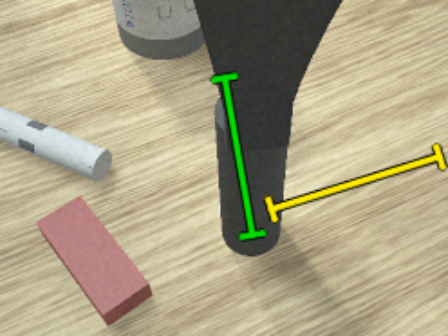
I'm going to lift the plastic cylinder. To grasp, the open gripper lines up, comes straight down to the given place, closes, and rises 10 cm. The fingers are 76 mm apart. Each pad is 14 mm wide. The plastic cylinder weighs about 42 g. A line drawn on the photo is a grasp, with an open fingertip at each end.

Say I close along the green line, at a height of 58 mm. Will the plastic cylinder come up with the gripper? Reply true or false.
true
